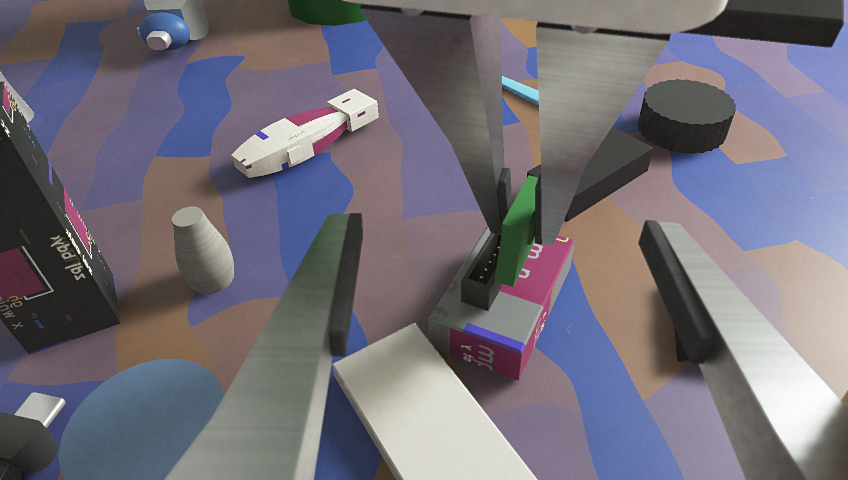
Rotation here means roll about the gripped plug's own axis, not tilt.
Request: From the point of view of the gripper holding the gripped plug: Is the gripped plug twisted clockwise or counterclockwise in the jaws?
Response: clockwise

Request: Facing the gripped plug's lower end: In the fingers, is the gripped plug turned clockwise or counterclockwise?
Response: counterclockwise

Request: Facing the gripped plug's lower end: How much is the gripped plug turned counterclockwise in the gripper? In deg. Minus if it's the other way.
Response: 3
